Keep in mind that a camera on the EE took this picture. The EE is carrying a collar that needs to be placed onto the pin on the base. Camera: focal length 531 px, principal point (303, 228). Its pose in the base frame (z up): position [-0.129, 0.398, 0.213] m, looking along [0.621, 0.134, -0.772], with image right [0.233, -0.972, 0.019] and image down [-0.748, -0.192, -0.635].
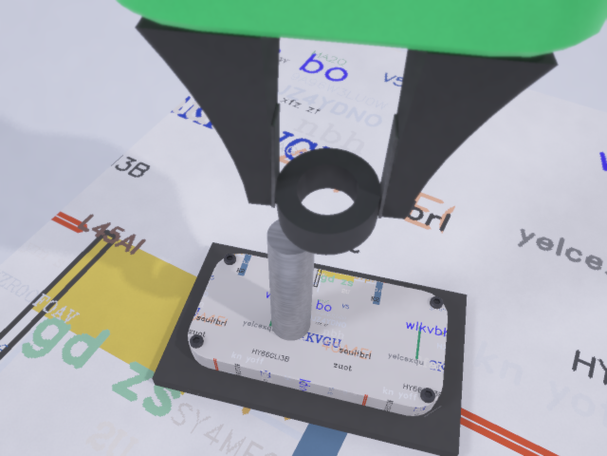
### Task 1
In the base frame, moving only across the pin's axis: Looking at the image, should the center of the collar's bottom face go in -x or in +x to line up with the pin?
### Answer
+x
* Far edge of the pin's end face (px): (292, 216)
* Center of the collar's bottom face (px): (327, 212)
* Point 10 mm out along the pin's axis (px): (291, 215)
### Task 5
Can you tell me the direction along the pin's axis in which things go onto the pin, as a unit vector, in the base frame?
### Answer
[0.00, 0.00, -1.00]
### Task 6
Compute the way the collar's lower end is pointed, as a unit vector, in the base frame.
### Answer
[0.15, -0.03, -0.99]
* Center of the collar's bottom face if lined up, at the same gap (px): (291, 199)
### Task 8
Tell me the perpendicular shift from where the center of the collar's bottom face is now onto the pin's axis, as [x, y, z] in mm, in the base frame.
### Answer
[2.1, 11.8, 0.0]
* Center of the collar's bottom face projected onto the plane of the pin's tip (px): (324, 246)
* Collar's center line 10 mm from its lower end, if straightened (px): (329, 189)
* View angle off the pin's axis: 39°
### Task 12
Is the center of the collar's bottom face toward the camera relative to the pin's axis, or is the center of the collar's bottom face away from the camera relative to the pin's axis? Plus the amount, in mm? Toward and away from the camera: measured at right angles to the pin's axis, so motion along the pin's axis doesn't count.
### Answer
Toward, 4.4 mm
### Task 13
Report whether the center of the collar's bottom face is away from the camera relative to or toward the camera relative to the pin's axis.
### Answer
Toward
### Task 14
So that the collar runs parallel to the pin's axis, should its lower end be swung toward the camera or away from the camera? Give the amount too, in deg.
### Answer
Toward, 8°
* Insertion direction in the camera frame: [-0.02, 0.64, 0.77]
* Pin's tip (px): (291, 235)
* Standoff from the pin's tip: 17.3 mm
